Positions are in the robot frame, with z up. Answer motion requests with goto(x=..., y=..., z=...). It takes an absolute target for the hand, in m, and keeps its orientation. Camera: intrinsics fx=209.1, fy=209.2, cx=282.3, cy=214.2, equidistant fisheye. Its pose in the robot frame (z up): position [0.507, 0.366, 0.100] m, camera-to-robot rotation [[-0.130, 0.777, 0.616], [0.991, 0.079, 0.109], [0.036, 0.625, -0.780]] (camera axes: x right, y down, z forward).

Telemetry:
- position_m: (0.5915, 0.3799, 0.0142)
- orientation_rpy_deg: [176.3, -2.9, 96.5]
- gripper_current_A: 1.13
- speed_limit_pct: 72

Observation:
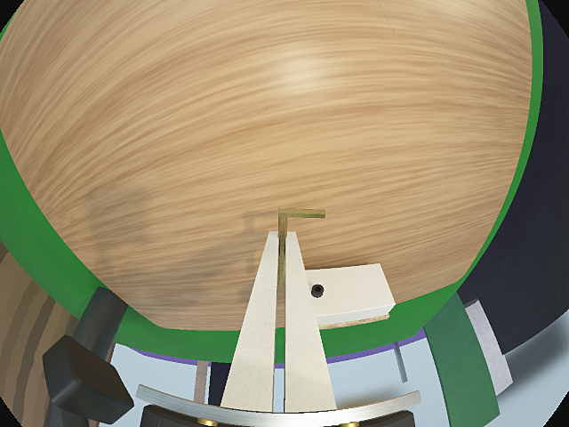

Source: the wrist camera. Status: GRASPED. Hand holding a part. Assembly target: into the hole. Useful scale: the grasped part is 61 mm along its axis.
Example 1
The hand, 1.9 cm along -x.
goto(x=0.5725, y=0.3799, z=0.0142)
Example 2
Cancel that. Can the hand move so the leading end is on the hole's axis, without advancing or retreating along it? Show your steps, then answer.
Now at (0.5915, 0.3799, 0.0142)
Move by (-0.0037, 0.0245, 0.0041)
x: 0.5915 - 0.0037 = 0.5878
y: 0.3799 + 0.0245 = 0.4044
z: 0.0142 + 0.0041 = 0.0183
Final answer: goto(x=0.5878, y=0.4044, z=0.0183)
